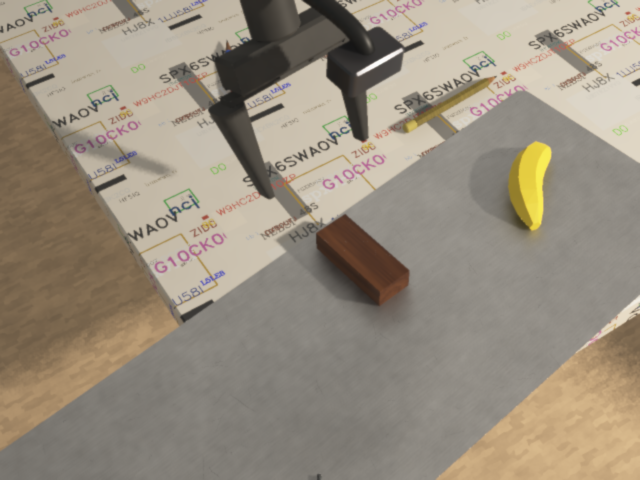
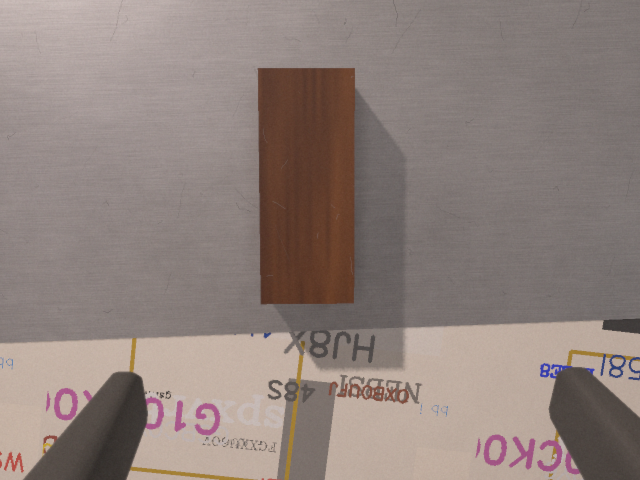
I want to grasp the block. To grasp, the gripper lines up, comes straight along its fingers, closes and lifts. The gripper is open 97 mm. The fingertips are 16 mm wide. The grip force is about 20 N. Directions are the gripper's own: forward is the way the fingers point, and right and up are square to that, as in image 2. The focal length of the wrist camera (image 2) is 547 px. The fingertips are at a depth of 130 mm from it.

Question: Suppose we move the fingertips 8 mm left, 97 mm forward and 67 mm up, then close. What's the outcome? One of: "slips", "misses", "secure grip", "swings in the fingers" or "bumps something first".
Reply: misses

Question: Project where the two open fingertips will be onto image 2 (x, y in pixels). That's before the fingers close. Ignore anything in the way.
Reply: [172, 51] and [452, 52]

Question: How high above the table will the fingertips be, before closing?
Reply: 32 mm
